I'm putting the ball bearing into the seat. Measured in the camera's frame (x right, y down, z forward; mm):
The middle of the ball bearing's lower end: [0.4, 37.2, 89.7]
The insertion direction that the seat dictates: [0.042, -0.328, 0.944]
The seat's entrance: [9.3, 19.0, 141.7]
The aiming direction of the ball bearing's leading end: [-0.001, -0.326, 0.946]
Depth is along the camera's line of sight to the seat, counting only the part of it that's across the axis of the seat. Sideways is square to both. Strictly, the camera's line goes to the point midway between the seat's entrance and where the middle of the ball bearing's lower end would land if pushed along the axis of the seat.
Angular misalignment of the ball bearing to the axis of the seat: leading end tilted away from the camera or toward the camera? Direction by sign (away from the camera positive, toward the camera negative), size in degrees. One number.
0
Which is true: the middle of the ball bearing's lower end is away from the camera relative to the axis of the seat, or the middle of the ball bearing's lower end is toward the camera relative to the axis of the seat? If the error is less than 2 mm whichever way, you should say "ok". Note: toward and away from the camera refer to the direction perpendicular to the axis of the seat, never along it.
ok
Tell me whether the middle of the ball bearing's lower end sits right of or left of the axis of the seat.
Left
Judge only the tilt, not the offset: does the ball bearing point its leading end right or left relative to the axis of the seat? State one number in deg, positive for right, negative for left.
-2
